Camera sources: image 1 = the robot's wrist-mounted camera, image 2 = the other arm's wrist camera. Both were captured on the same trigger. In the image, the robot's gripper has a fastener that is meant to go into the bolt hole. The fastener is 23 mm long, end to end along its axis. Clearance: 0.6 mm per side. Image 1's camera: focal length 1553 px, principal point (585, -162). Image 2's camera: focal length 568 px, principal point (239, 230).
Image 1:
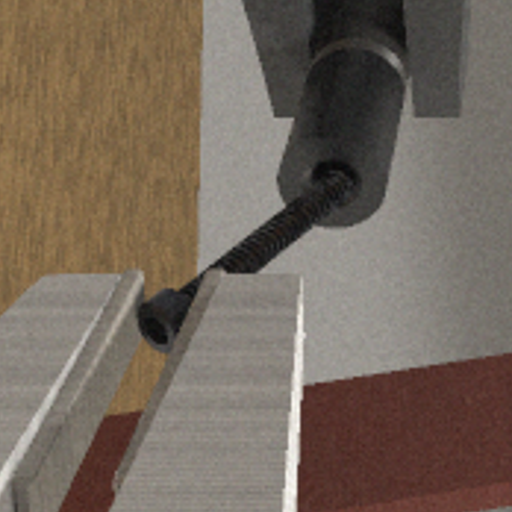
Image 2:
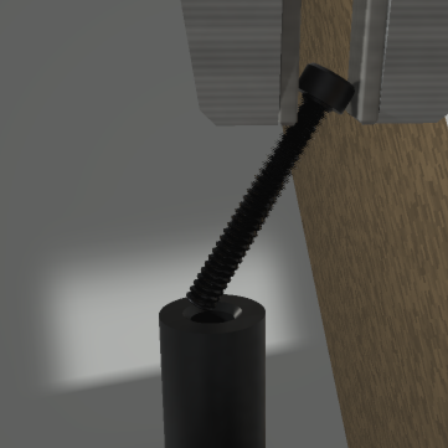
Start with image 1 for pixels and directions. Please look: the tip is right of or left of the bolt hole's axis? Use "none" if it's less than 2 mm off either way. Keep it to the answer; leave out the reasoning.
none
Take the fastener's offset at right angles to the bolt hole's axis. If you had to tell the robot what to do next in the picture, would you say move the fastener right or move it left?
I'd say move it left.
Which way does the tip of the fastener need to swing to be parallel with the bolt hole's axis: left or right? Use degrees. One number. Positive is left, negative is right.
30
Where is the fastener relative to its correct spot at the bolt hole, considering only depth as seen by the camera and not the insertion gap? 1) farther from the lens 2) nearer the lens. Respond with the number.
2
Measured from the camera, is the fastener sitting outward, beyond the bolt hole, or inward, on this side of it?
Inward
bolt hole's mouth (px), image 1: (331, 183)
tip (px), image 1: (341, 183)
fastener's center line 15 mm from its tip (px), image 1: (226, 274)
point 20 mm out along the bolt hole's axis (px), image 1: (293, 335)
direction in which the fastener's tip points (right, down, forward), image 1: [0.51, -0.32, 0.80]
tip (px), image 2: (199, 302)
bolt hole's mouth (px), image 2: (212, 312)
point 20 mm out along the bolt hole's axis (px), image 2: (207, 91)
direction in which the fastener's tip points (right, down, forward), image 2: [-0.50, 0.85, 0.19]
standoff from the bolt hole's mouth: 1.3 mm
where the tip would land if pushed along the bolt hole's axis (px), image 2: (199, 316)
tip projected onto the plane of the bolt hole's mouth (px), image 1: (343, 174)
